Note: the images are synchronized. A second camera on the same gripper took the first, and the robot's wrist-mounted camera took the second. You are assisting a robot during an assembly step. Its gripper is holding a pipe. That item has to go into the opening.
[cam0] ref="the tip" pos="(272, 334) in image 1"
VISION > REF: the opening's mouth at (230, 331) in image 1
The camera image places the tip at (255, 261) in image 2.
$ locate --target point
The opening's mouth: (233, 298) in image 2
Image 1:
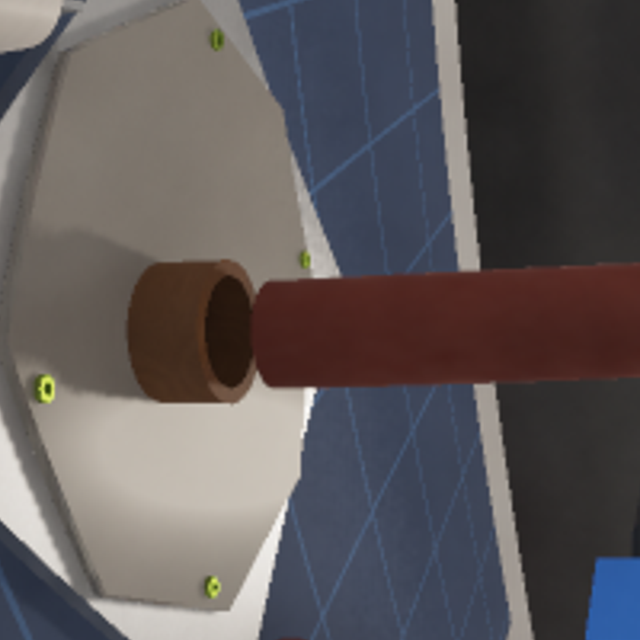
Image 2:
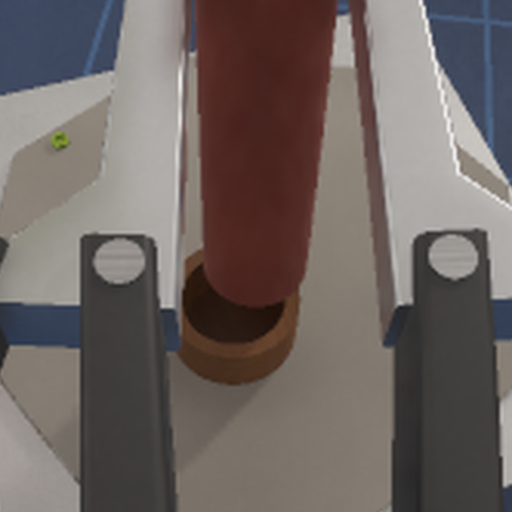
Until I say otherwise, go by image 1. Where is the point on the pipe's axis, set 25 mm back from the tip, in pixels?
(399, 330)

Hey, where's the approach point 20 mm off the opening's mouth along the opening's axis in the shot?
(331, 330)

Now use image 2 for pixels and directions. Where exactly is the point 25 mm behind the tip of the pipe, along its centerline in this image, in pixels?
(258, 189)

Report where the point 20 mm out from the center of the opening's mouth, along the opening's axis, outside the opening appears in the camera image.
(234, 249)

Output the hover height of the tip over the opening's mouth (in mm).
5.5 mm

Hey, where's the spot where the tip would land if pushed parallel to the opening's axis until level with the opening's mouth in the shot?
(254, 274)

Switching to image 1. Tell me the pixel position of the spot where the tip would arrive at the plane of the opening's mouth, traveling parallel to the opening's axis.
(246, 335)

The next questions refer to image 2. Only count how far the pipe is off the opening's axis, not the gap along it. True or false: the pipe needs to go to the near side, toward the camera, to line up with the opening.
True

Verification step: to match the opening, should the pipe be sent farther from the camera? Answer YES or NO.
NO

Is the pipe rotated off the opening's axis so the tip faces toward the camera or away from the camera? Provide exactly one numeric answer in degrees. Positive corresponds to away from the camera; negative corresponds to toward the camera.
-2
